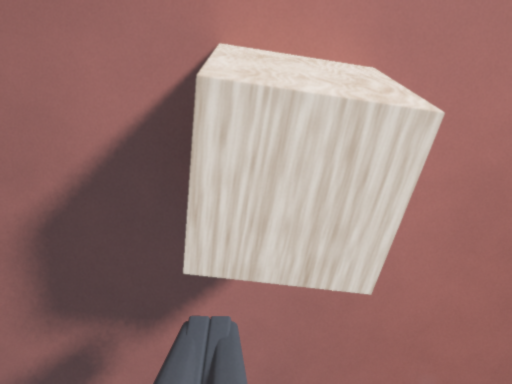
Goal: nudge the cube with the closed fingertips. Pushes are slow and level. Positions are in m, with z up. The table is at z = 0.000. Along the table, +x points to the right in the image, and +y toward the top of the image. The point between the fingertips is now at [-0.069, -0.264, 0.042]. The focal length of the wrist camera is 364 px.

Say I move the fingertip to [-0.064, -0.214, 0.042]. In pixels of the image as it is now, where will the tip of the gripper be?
[220, 218]

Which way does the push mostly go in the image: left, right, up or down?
up

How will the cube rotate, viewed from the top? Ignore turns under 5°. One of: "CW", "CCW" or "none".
CW

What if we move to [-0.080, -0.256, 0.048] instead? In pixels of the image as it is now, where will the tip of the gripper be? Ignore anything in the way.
[175, 333]
